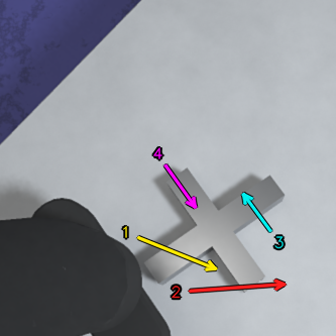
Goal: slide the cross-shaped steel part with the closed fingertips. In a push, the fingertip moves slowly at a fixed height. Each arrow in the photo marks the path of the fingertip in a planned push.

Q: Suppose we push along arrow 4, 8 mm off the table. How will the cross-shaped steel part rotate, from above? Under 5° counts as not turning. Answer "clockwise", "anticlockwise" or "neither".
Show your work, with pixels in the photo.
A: The push goes from [165, 165] to [195, 206].
In the photo, it goes mostly down.
The center of mass is at [215, 230].
The push's line passes through the center of mass.
Pushing down, through the center of mass, slides it with almost no turn.
Answer: neither
